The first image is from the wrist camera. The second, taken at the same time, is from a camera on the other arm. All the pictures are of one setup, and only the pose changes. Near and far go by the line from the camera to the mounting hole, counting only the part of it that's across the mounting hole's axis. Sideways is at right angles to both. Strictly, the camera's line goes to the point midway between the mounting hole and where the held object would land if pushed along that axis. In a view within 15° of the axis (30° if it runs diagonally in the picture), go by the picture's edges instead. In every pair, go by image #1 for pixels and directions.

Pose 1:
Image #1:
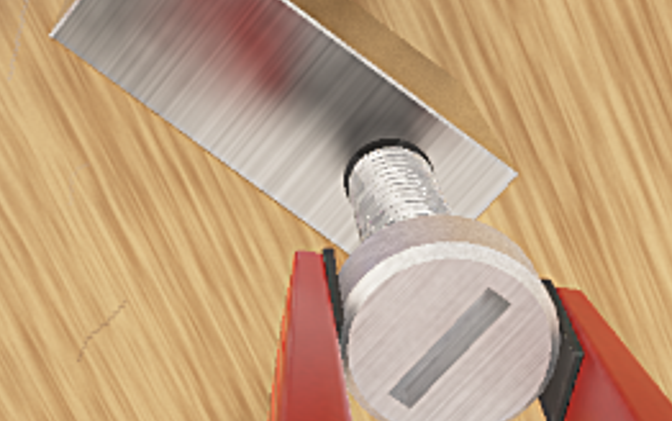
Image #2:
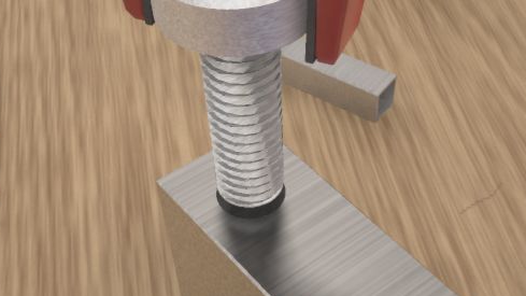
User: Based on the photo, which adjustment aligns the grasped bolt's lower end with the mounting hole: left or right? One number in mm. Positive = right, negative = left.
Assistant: 0.0

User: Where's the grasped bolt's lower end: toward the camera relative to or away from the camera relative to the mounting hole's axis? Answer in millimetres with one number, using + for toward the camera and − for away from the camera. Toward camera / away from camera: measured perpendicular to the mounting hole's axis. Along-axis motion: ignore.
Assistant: +0.1

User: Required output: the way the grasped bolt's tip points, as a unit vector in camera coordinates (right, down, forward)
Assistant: [0.08, -0.28, 0.96]

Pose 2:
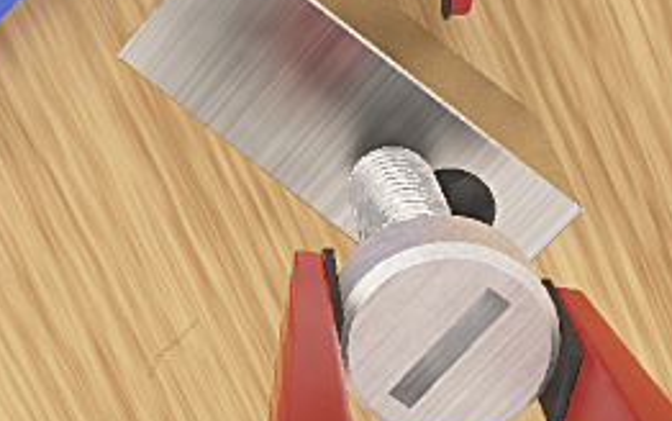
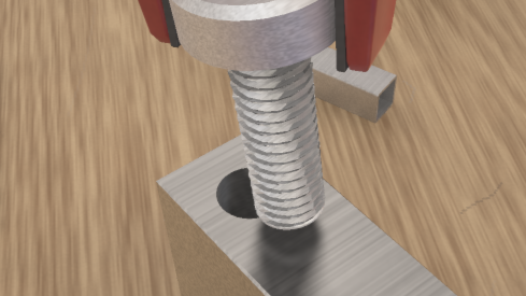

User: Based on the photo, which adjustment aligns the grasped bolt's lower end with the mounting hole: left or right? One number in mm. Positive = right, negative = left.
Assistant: +7.3

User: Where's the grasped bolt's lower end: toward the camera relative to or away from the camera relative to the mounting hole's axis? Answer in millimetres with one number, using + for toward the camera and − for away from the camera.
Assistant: +5.8

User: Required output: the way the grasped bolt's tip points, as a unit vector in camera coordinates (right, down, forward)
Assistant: [0.08, -0.28, 0.96]

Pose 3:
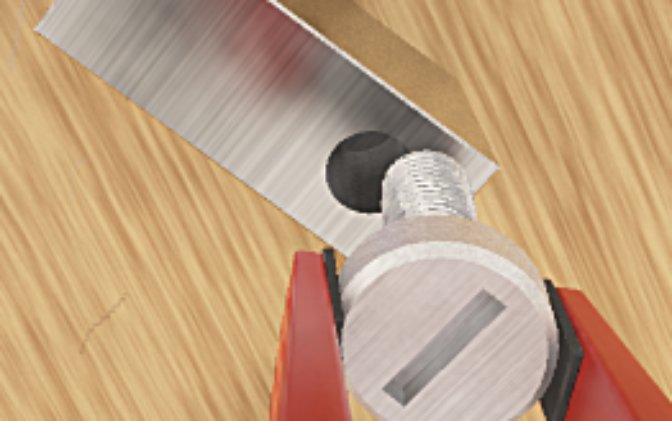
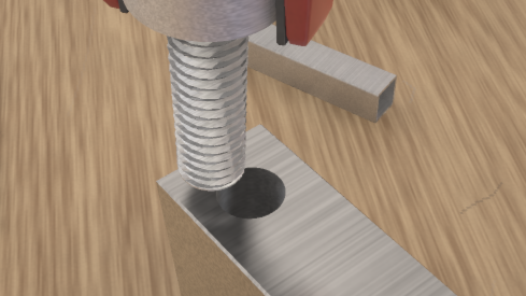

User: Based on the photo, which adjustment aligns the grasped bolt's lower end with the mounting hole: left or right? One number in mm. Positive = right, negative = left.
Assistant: -6.7

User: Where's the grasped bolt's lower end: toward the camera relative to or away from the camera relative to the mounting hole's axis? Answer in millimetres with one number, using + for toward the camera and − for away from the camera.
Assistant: -2.7

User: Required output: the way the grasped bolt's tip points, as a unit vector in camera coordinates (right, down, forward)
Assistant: [0.20, -0.27, 0.94]

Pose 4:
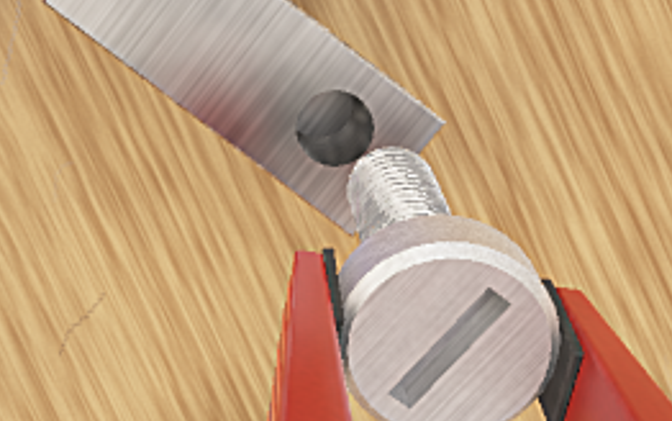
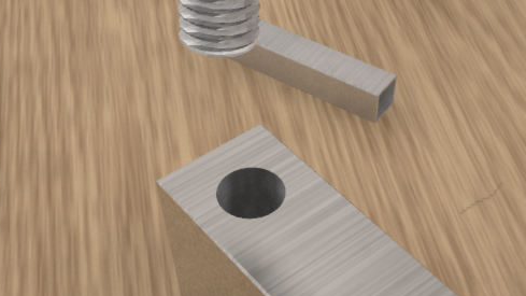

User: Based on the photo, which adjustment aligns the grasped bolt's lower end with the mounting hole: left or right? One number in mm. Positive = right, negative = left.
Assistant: -4.0

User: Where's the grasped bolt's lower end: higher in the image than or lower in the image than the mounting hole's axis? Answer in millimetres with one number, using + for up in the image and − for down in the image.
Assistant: -2.5

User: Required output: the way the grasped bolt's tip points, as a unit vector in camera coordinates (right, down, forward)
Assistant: [0.08, -0.28, 0.96]
